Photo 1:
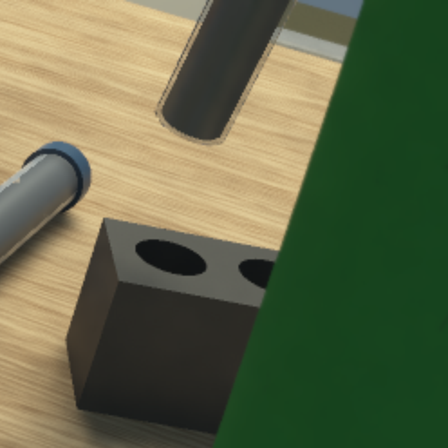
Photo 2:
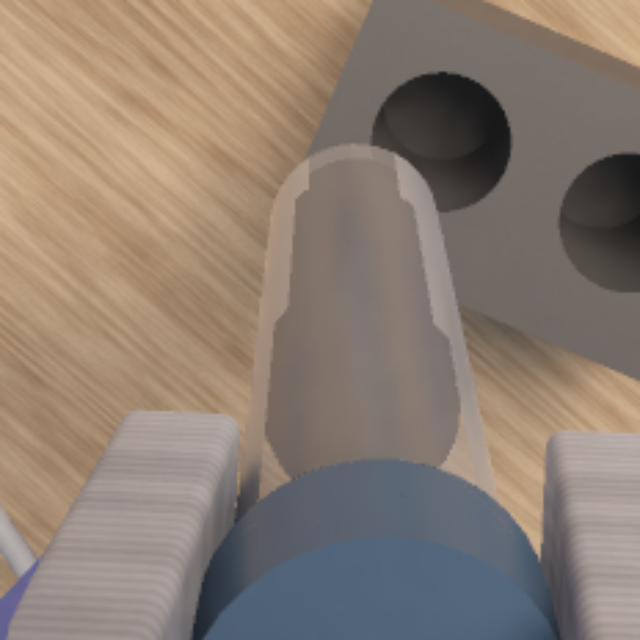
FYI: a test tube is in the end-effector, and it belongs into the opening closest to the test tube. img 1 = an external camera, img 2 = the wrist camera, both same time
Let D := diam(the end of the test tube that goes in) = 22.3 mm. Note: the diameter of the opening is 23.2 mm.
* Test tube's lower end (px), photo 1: (188, 127)
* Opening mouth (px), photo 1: (171, 257)
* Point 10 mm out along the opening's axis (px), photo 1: (180, 228)
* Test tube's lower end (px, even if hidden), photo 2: (354, 222)
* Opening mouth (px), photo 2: (441, 142)
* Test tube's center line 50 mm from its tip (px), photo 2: (362, 402)
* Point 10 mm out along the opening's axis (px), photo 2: (441, 154)
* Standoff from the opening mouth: 44 mm
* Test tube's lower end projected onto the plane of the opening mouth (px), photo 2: (371, 155)
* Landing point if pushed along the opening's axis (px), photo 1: (143, 261)
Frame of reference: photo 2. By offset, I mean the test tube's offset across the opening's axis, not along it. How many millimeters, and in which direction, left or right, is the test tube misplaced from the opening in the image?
12 mm, left
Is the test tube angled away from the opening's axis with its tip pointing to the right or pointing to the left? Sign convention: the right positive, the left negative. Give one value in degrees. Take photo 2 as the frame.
-5
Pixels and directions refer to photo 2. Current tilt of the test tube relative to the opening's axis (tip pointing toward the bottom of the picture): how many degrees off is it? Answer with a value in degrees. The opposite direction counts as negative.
-6
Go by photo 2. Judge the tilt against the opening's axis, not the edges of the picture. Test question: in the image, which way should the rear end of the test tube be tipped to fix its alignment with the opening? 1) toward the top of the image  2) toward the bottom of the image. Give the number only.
1
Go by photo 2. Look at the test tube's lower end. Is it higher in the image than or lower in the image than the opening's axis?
Lower
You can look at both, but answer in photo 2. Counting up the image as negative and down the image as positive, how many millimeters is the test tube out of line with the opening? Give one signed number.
+2 mm
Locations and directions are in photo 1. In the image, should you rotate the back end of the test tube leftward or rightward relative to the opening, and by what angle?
Leftward, 8°
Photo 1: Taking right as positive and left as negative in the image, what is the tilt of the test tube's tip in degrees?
-8°
